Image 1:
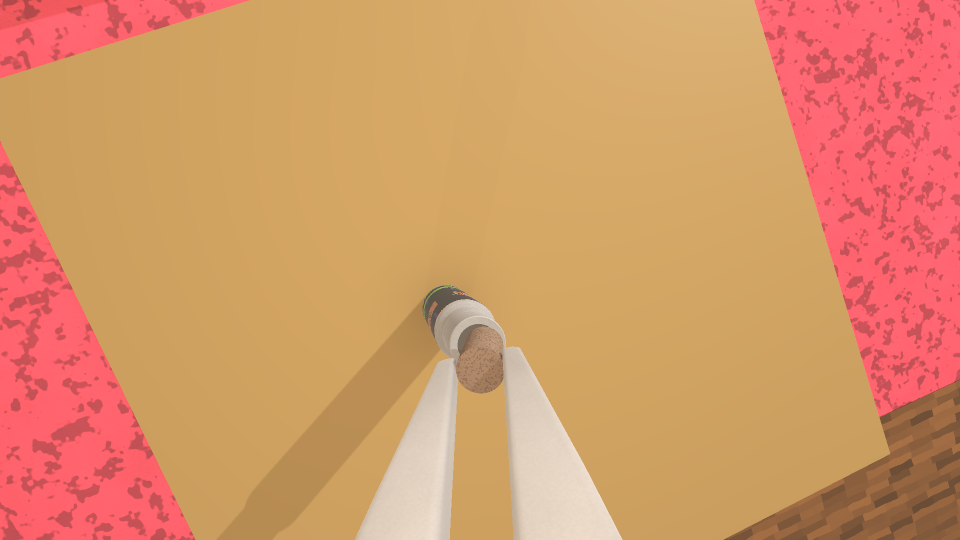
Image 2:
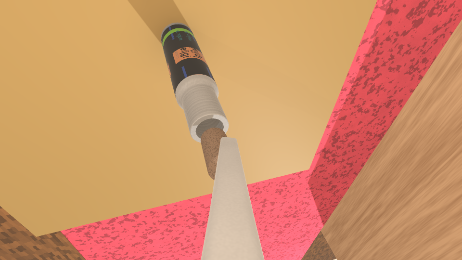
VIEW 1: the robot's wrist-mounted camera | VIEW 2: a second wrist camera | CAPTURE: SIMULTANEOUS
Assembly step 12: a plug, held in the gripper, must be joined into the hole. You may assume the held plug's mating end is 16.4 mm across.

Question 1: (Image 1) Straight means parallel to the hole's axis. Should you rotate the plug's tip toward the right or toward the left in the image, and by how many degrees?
Toward the left, 13°
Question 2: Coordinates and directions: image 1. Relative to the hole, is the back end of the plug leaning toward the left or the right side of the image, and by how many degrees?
Toward the left side, 13 degrees
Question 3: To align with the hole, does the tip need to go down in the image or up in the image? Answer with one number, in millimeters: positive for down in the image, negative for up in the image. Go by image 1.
+1.1
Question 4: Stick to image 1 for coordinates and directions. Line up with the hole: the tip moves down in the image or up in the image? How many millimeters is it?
Down, 1.1 mm
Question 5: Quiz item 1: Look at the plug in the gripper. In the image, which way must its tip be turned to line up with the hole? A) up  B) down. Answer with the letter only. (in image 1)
B
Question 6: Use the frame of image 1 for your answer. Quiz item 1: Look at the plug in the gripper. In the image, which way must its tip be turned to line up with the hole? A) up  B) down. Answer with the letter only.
B
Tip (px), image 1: [484, 344]
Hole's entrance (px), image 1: [478, 344]
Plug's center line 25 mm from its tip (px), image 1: [480, 366]
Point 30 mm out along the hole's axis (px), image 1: [492, 360]
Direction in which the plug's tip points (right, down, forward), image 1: [0.06, -0.19, 0.98]
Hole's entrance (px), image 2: [209, 129]
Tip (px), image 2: [213, 139]
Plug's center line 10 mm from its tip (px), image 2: [217, 148]
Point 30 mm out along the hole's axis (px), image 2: [223, 168]
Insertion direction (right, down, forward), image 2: [-0.30, -0.68, 0.67]
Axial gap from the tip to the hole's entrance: 6.6 mm
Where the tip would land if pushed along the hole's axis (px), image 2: [210, 131]
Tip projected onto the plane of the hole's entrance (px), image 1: [481, 341]
